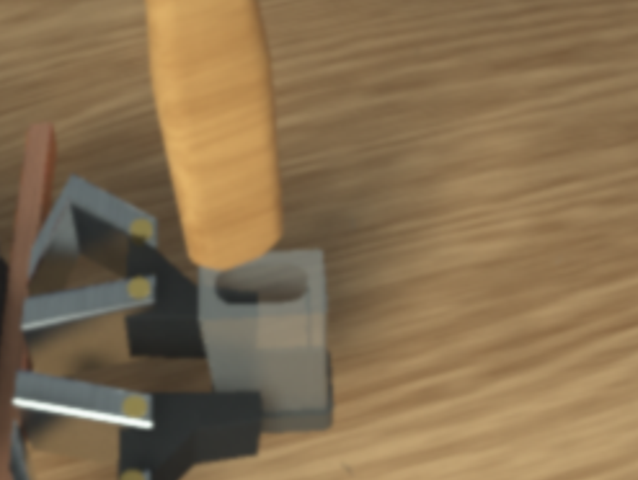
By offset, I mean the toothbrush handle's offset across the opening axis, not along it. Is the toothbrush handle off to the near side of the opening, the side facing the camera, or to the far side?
near

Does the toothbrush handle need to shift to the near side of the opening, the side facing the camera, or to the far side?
far

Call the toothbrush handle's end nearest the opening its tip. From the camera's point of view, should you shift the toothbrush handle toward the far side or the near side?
The far side

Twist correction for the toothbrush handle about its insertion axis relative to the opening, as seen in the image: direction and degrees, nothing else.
clockwise 21°

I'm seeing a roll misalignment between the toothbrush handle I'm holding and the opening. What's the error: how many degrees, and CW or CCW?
21° CCW

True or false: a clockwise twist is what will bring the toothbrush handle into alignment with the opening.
True

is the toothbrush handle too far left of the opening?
yes
